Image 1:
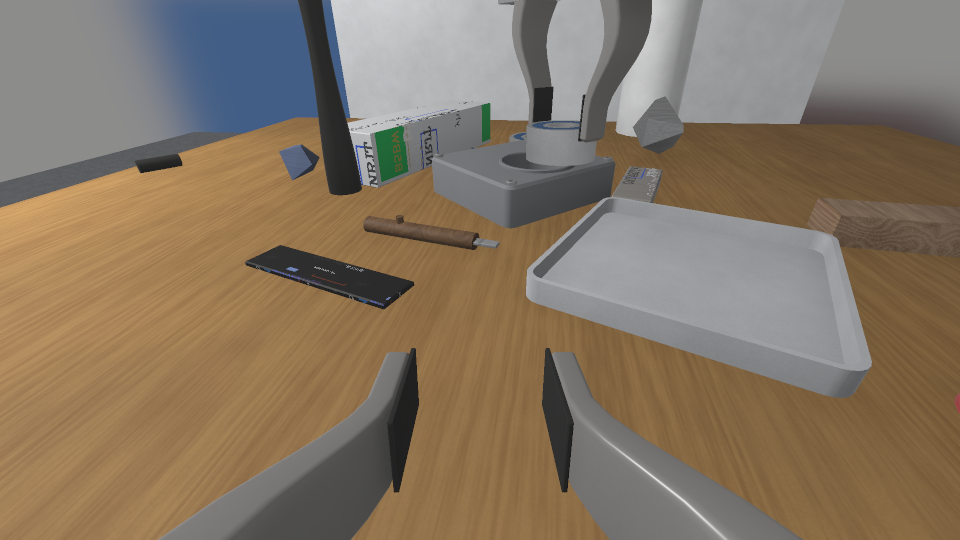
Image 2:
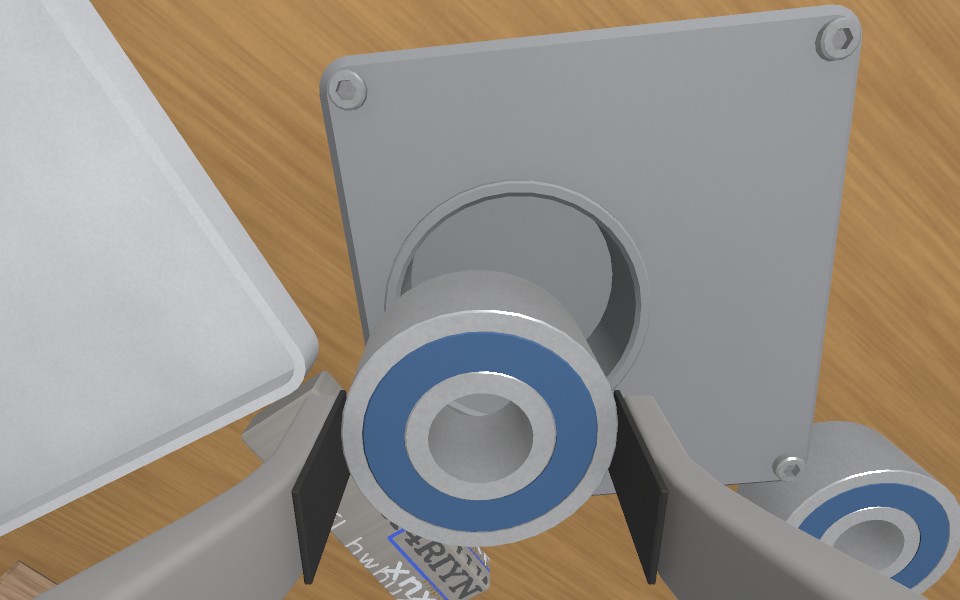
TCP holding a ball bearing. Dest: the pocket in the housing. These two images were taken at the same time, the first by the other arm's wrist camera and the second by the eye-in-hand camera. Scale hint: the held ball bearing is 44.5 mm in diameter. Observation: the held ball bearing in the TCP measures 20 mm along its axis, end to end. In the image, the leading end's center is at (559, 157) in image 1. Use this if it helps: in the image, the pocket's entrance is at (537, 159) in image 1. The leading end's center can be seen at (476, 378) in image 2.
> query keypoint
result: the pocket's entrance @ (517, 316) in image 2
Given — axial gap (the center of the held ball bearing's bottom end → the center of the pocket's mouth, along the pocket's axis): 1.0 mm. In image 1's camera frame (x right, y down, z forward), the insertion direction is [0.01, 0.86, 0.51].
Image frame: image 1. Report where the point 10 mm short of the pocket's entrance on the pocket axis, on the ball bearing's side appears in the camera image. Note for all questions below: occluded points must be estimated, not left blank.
(537, 144)

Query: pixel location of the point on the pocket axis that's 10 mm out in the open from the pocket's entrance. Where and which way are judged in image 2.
(521, 337)

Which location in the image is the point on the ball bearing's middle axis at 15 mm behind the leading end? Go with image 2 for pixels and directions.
(479, 421)

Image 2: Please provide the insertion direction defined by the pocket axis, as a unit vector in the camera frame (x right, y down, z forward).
[0.00, -0.34, 0.94]

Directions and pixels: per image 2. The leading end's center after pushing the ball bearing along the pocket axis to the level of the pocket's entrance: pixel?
(476, 376)

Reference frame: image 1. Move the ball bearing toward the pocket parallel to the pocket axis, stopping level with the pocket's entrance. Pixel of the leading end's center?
(559, 159)

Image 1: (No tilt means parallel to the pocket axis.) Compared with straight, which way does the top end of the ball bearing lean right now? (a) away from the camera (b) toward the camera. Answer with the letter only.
a

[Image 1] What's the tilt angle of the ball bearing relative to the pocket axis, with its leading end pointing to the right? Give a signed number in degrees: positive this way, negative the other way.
1

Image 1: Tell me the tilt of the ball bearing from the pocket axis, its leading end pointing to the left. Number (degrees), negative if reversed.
-1

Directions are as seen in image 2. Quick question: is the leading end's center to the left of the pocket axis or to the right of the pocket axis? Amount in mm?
8.7 mm left
